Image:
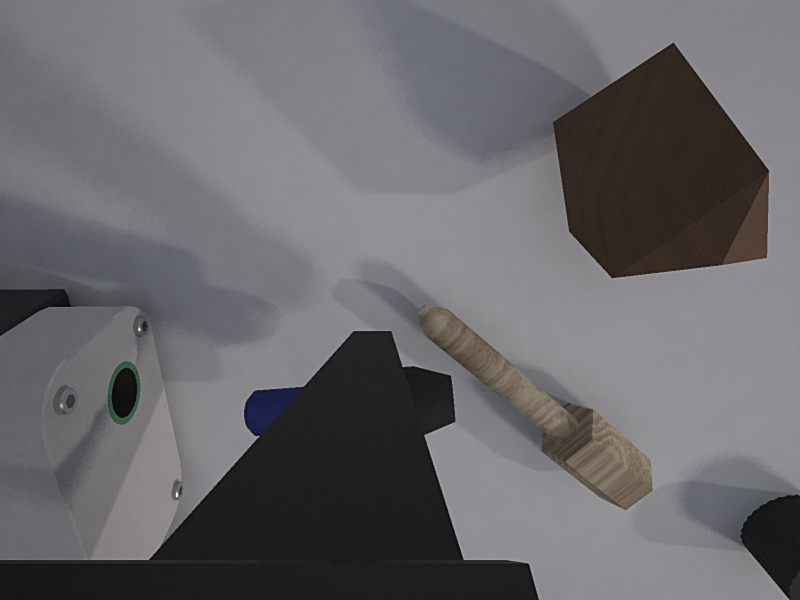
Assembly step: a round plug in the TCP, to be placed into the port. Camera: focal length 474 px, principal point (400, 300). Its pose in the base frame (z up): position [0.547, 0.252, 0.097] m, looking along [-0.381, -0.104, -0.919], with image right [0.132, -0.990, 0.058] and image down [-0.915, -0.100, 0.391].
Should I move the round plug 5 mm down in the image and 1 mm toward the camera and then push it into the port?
No. That move goes the wrong way. Tilt the round plug's rear end 3° down in the image and 8° away from the camera, pivoting on its tip. Move the round plug 5 mm up in the image and 1 mm toward the camera. Then guide it straight in.

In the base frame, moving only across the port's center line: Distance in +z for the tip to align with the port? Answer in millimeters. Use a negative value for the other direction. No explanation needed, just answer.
-2

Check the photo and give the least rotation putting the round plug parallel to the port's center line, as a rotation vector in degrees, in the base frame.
[5, 1, -7]

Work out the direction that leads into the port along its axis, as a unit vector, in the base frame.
[-0.12, 0.99, 0.00]

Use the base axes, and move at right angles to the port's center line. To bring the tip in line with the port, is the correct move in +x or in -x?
+x

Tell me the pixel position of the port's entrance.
(124, 392)

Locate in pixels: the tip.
(250, 413)

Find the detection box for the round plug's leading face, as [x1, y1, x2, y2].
[244, 397, 256, 429]

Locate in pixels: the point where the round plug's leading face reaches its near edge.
(244, 414)

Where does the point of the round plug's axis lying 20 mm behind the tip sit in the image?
(351, 406)

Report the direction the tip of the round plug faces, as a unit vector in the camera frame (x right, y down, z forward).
[-0.99, 0.09, 0.07]

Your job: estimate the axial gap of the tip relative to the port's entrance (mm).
24 mm

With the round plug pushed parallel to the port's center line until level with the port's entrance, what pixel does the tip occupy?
(125, 416)
